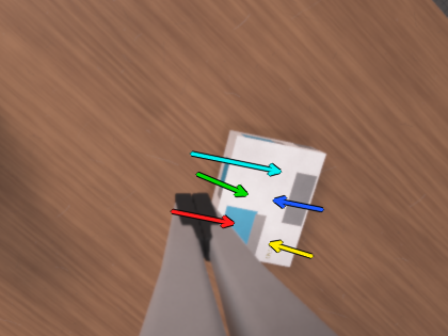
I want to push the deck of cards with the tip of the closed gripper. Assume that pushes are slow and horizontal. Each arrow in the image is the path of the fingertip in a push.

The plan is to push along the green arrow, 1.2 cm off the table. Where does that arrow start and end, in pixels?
From (198, 174) to (245, 193)

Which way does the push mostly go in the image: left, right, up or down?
right

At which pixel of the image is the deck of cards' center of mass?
(259, 198)

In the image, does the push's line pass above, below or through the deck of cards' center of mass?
Through it

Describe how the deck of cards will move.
It slides along with almost no turn.
